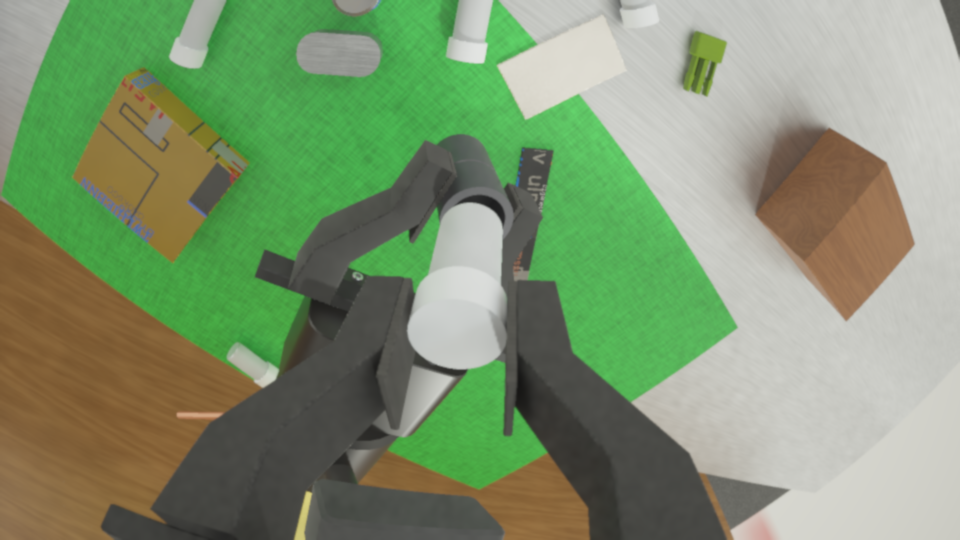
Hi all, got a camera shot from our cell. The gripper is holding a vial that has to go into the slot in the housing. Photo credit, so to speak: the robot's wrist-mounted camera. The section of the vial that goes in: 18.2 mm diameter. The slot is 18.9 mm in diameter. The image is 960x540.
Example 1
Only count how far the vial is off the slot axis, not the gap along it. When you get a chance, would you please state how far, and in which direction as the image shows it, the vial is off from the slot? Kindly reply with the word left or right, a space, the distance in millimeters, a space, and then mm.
left 2.3 mm
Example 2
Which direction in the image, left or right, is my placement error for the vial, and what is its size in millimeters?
Left, 2.3 mm
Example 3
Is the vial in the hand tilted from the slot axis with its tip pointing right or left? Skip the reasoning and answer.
right
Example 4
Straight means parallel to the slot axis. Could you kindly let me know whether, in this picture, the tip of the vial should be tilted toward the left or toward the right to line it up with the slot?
The tip should be tilted toward the left.
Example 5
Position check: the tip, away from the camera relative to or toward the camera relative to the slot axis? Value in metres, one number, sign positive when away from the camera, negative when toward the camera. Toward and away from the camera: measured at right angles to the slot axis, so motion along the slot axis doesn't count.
-0.0059
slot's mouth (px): (476, 220)
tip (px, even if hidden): (471, 228)
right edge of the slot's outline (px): (504, 212)
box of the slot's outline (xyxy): [448, 194, 505, 244]
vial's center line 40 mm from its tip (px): (458, 323)
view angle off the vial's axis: 32°
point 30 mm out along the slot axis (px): (493, 276)
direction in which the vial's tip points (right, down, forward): [0.06, -0.60, 0.79]
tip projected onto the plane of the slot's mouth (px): (465, 207)
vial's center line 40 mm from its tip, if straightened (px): (496, 321)
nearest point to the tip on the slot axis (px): (483, 242)
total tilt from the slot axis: 12°
